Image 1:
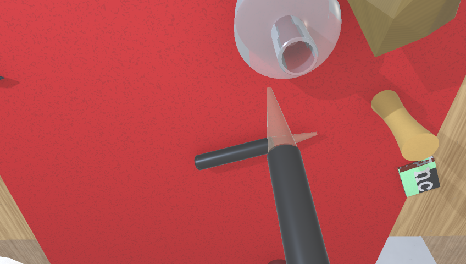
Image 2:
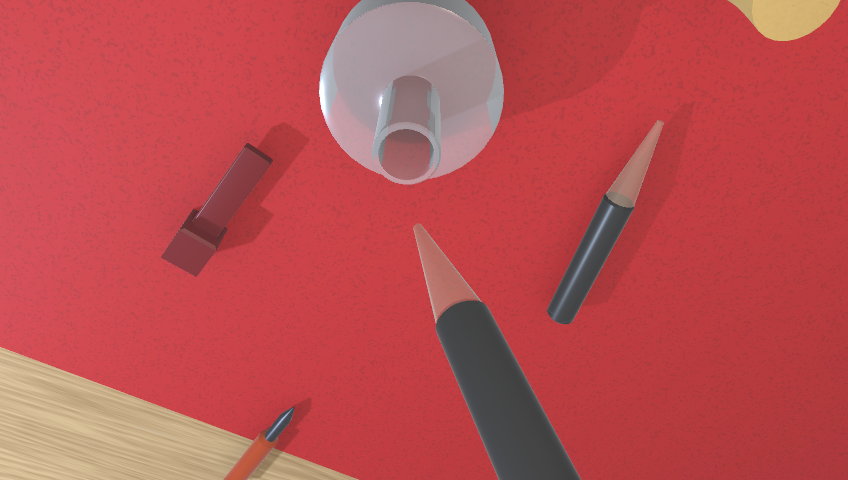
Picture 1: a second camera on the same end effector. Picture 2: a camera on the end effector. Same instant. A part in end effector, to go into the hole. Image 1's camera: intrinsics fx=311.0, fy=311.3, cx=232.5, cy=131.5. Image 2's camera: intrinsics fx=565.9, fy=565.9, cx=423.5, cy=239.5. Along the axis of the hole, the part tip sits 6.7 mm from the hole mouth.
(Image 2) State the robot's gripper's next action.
Tilt the part's tail end 18° left and 3° to the near side, pivoting on its tip. Move the part 3.5 mm left and 14.3 mm to the near side. Then slide it straight in.
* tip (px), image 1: x=268, y=88
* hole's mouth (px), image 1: x=298, y=57
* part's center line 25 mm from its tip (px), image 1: x=280, y=142
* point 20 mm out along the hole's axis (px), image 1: x=307, y=80
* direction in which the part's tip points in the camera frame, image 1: [-0.09, -0.79, 0.60]
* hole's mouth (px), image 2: x=406, y=155
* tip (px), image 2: x=417, y=226
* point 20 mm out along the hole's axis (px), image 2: x=402, y=202
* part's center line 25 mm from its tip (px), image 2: x=454, y=303
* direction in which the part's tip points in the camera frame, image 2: [-0.29, -0.61, 0.74]
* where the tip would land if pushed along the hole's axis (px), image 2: x=418, y=211
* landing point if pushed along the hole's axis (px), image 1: x=267, y=81
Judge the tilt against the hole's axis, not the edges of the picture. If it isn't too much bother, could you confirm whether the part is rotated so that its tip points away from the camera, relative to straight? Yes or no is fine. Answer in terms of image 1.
No
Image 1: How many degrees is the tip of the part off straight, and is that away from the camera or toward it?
18°, toward the camera
